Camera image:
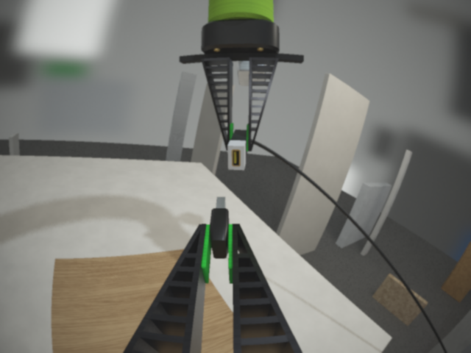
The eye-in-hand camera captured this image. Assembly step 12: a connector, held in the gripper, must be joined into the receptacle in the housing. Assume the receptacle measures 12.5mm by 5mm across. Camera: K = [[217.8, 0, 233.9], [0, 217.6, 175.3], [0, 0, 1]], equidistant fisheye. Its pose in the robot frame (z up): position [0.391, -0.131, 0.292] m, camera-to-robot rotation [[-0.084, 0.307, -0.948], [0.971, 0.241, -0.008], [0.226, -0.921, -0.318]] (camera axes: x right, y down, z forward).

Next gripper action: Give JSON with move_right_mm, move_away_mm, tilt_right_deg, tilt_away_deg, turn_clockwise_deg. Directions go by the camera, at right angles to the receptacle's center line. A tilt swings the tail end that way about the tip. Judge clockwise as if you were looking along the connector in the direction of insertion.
{"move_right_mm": 0.3, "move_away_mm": -0.7, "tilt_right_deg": -8, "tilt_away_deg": -1, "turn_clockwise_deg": 0}

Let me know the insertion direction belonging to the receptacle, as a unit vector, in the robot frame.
[-0.99, 0.00, 0.17]

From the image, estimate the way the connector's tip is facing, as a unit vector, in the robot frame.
[-0.97, -0.14, 0.19]

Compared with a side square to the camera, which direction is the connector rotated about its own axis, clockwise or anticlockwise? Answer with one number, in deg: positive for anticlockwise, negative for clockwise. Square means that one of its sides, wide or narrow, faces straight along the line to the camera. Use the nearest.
5.3
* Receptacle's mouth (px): (236, 158)
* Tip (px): (221, 205)
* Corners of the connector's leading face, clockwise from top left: (216, 196), (225, 196), (226, 214), (218, 214)
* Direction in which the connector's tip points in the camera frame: [-0.01, -0.51, 0.86]
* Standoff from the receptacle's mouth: 63.0 mm
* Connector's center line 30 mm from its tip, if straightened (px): (209, 246)
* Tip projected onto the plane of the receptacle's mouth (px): (235, 158)
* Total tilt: 8.3°
